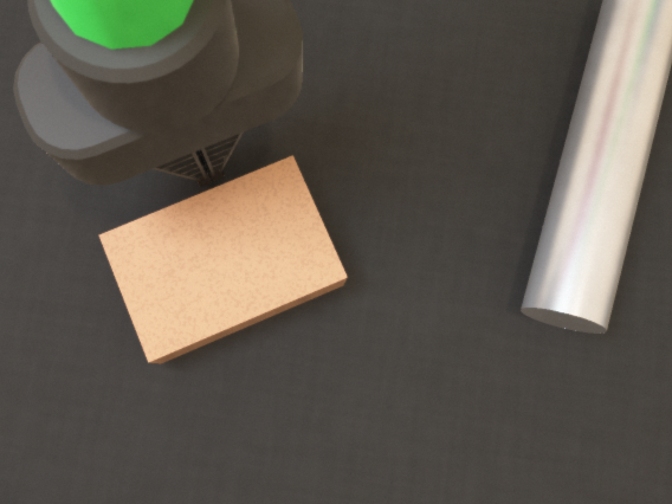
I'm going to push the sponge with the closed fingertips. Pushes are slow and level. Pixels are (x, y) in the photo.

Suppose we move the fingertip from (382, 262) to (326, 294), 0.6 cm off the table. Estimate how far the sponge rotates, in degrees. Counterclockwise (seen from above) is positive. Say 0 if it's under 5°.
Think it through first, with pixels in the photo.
In the photo, it goes mostly left.
The center of mass is at (225, 261).
The push's line passes below the center of mass.
Pushing left, below the center of mass, turns it clockwise.
Answer: -9
